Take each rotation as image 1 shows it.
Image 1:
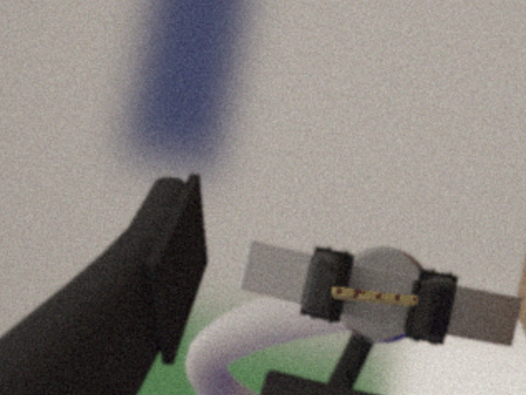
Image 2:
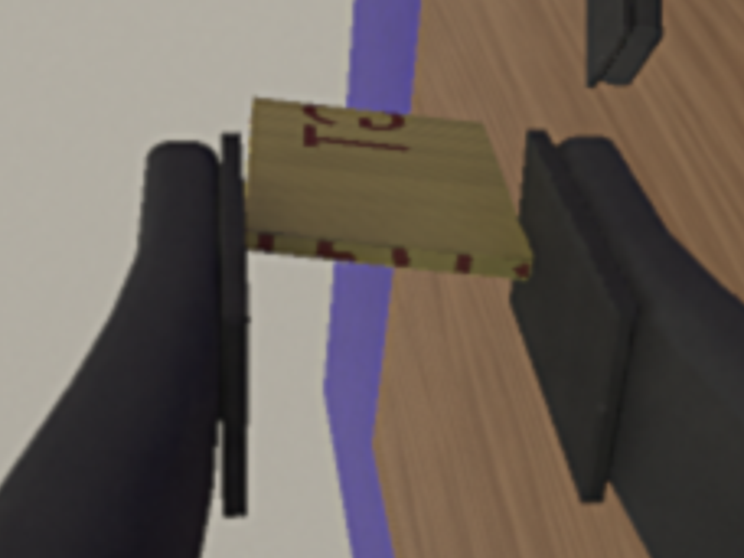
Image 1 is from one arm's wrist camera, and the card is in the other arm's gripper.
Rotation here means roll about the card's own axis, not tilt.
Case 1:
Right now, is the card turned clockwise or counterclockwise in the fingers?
Counterclockwise
